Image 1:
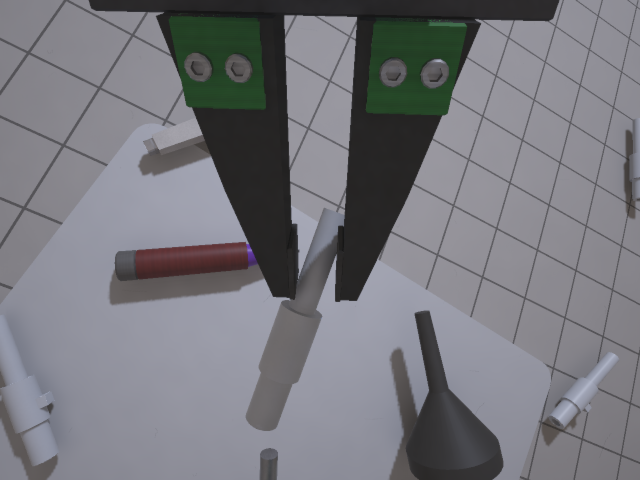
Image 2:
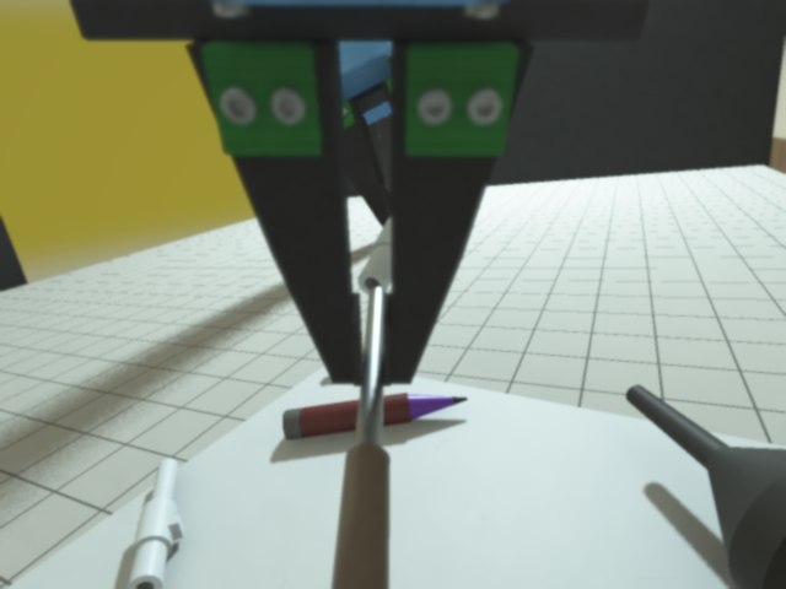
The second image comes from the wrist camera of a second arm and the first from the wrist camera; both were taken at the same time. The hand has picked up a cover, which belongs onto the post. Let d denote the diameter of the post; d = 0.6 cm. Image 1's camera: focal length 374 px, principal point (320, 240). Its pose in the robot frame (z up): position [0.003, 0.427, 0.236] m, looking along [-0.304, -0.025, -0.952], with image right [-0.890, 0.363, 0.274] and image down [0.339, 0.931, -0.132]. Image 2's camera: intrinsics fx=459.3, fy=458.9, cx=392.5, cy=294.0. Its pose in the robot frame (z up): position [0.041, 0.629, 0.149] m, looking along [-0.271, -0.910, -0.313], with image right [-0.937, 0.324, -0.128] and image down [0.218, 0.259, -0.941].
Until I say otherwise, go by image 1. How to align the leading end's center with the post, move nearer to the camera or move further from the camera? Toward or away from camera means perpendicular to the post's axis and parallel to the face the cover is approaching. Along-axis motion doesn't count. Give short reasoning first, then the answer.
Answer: Image 1: leading end at (261, 420), post at (269, 453)
Image 2: leading end at (372, 284), post at (377, 295)
Let g be the gap along the axis, d the offset away from image 1's camera, and s the offset to the right in image 1
s ≈ -2.9 mm
In image 1 it looks 9.9 mm out along the axis: 0.82 g + 0.57 d + 0.01 s = 9.9
In image 2 it looks 3.7 mm out along the axis: 0.52 g - 0.8 d + 0.29 s = 3.7
Solving: g = 11.1 mm, d = 1.5 mm
Answer: nearer

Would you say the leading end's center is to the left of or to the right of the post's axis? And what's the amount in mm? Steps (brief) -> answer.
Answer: Leading end at (261, 420), post at (269, 453)
Gap along the axis ≈ 11.0 mm
Pushed straight on, it lands at (260, 451)
Its miss has a component of 8.5 px to the left
Scale that way ≈ 2.97 px/mm
Offset = 8.5 / 2.97 = 2.9 mm
Answer: 2.9 mm left
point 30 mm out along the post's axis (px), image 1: (271, 368)
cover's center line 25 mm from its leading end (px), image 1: (285, 353)
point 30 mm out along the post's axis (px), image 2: (379, 255)
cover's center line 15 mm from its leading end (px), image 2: (384, 261)
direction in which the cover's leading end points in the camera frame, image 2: [-0.28, 0.60, -0.75]
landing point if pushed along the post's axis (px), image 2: (370, 300)

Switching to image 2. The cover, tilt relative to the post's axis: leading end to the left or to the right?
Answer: left

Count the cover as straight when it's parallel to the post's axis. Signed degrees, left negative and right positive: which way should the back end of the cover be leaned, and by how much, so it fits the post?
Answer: -15°
